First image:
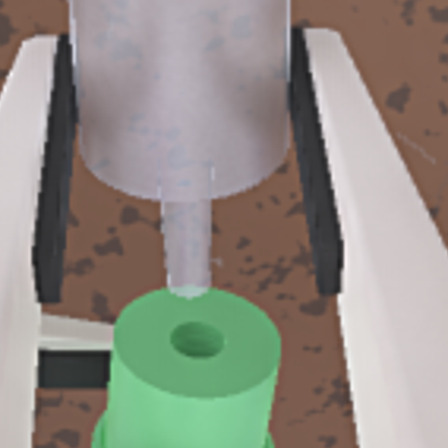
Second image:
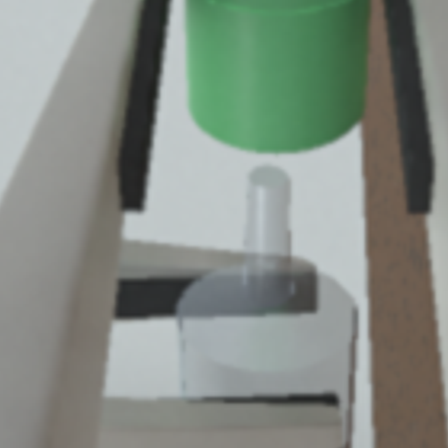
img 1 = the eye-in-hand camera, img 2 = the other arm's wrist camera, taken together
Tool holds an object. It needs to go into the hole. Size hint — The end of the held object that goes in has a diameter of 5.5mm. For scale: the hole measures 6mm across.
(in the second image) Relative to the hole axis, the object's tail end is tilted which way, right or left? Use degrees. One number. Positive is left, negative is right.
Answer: 0
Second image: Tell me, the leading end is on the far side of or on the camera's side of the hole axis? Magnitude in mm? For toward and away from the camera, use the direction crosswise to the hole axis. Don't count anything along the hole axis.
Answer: camera's side, 1.8 mm
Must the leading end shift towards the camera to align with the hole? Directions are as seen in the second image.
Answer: no
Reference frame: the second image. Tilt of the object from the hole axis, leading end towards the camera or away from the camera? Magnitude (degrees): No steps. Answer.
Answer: away, 7°
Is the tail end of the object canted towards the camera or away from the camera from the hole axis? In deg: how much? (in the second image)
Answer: towards, 7°
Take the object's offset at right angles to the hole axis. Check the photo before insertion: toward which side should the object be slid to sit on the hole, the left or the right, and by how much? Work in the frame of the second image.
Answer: The right, 0.9 mm
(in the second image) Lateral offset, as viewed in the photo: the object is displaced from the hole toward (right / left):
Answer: Left
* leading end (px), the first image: (188, 284)
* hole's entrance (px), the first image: (197, 339)
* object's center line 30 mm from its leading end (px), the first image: (180, 38)
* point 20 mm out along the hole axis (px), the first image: (216, 194)
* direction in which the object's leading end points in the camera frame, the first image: [0.01, 0.91, 0.42]
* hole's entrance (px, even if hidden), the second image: (276, 99)
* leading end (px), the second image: (268, 176)
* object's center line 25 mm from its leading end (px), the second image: (267, 356)
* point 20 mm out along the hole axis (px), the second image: (275, 242)
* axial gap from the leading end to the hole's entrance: 8.8 mm
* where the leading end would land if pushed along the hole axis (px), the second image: (268, 109)
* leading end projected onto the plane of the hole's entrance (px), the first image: (181, 345)
